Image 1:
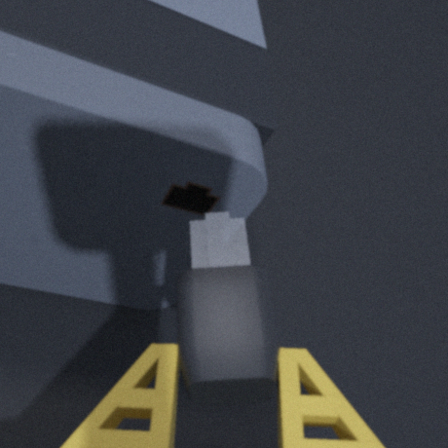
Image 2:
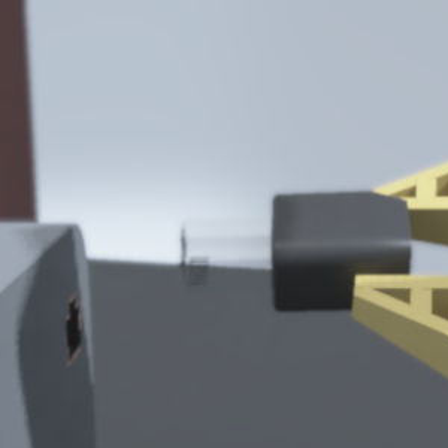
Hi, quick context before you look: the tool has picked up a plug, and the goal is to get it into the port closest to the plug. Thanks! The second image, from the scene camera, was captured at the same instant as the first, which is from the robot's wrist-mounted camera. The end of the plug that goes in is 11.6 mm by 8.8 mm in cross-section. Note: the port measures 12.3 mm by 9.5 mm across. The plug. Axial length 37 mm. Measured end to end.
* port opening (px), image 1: [190, 200]
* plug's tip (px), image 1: [217, 228]
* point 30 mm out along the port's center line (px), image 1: [193, 299]
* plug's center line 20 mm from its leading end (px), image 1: [224, 307]
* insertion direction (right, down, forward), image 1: [-0.03, -0.81, 0.59]
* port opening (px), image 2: [73, 333]
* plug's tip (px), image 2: [183, 255]
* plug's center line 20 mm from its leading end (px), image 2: [302, 252]
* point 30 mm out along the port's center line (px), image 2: [246, 334]
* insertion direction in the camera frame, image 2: [-1.00, -0.02, 0.10]
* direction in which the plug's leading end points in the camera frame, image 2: [-0.99, 0.01, 0.11]
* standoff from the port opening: 19.4 mm
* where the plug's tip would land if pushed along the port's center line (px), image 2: [69, 255]
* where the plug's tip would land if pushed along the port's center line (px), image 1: [212, 165]
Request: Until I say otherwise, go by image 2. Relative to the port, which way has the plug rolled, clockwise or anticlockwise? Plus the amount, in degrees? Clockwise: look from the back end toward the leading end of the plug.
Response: anticlockwise, 27°
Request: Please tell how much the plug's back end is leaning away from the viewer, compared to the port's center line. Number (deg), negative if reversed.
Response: -1
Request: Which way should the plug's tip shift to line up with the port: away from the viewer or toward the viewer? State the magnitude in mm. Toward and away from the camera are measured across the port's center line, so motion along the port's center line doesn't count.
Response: away, 3.1 mm
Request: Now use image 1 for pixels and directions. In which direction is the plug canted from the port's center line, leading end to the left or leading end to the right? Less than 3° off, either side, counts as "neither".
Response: neither
